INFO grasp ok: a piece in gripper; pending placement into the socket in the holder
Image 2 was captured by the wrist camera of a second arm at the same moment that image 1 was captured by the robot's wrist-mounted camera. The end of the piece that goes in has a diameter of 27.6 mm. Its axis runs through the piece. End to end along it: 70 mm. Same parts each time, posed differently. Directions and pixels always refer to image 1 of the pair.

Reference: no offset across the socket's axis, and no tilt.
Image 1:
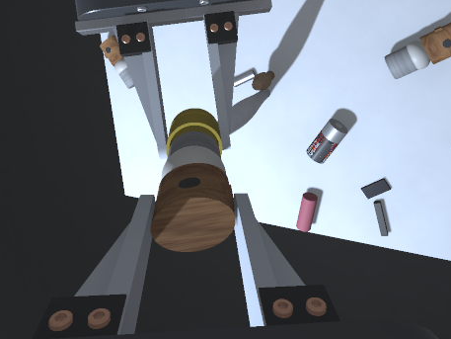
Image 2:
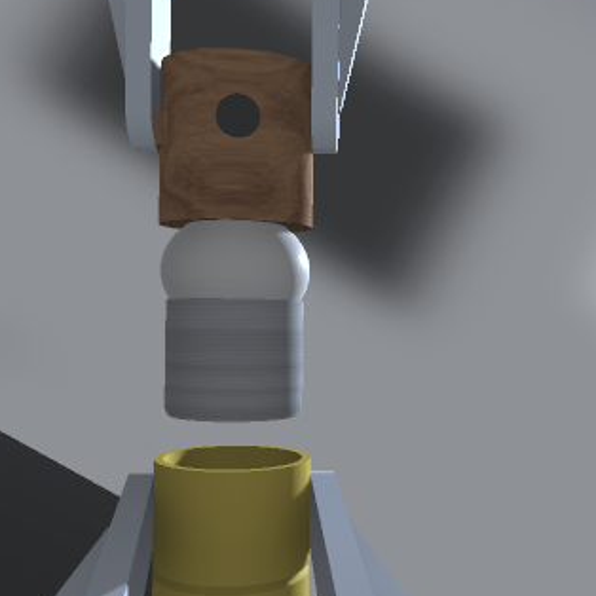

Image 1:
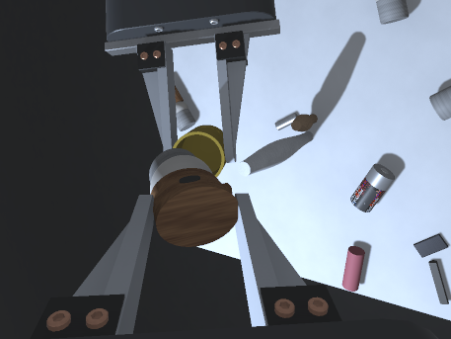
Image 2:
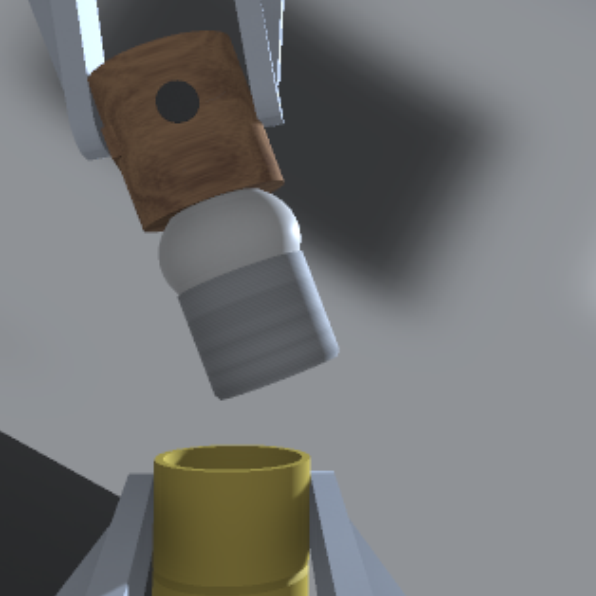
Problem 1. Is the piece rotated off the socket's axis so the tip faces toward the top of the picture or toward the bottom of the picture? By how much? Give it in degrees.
Down, 1°
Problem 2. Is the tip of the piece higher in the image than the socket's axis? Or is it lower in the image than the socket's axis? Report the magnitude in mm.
Lower, 4.7 mm
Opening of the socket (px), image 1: (197, 158)

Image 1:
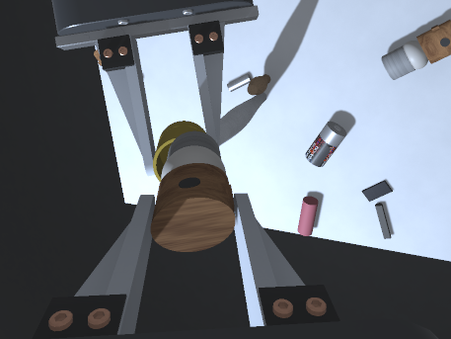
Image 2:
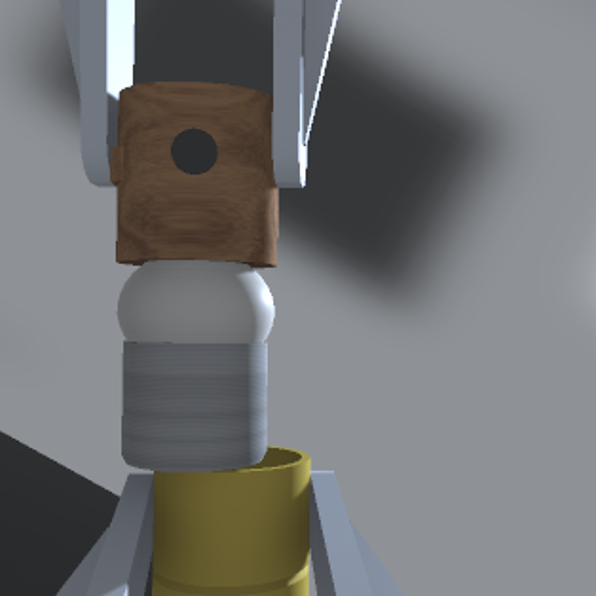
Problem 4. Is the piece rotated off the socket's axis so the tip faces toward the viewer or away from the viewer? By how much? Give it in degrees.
0°
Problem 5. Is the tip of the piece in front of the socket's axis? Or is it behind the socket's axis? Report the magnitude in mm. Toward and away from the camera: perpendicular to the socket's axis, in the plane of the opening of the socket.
In front, 6.2 mm
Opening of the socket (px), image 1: (182, 164)

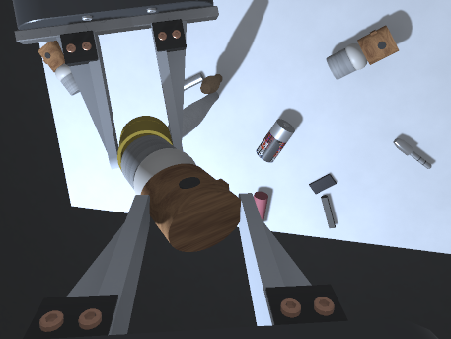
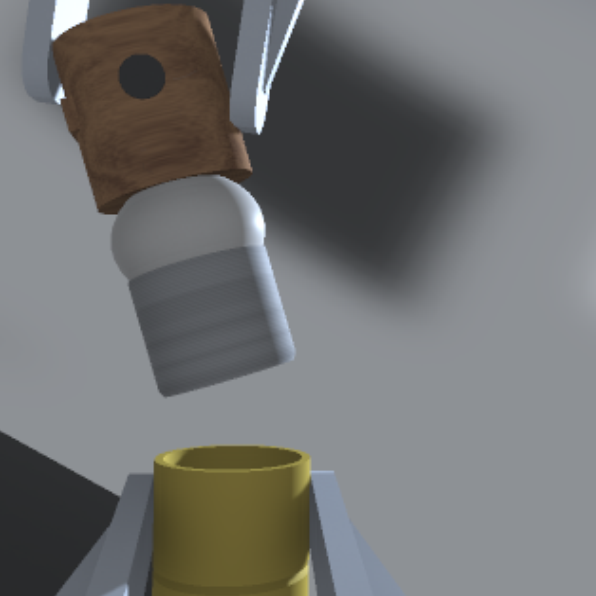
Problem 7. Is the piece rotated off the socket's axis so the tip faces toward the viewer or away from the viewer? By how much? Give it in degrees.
0°
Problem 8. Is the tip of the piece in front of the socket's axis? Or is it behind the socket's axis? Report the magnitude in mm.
In front, 4.5 mm
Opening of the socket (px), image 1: (146, 157)

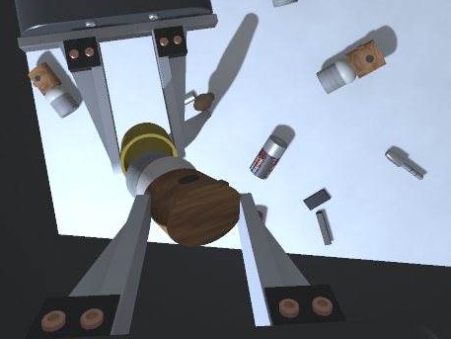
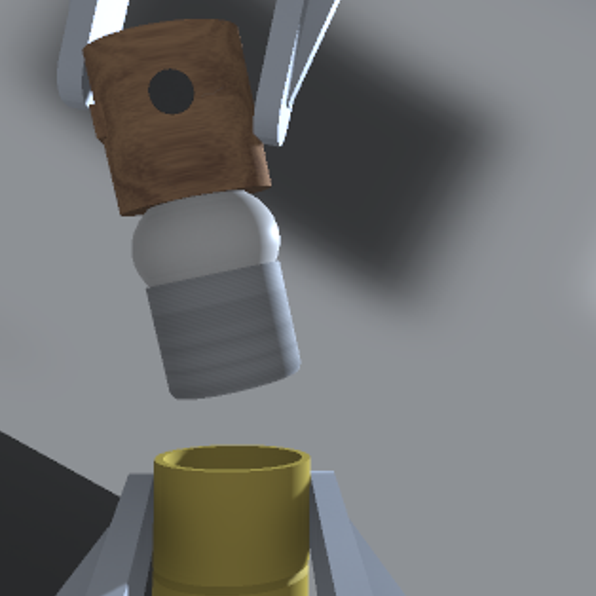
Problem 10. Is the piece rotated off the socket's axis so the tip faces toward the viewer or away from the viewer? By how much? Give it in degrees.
Away, 4°
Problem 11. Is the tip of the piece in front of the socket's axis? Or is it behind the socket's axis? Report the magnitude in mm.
Behind, 3.7 mm
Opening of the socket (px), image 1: (149, 161)

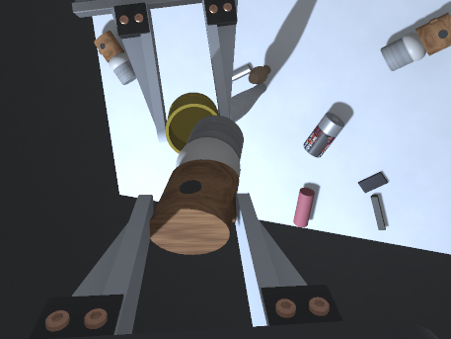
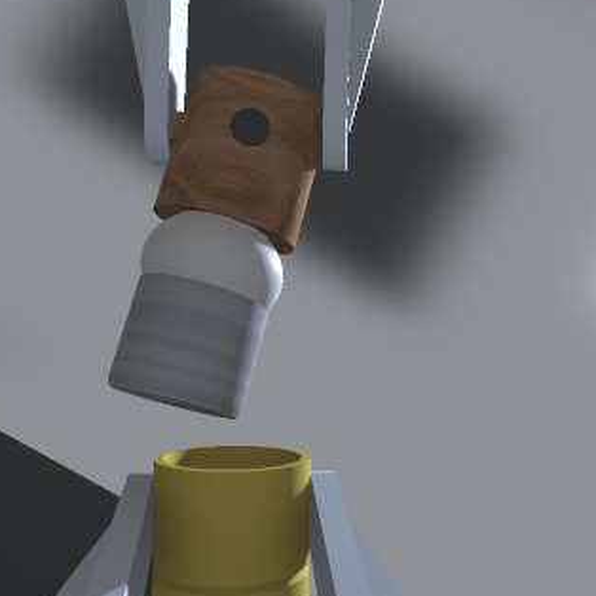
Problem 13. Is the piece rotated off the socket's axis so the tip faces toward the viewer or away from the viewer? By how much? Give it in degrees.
Toward, 10°
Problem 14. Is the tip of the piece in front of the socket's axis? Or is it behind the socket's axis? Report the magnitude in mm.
Behind, 2.0 mm
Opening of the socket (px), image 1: (194, 131)
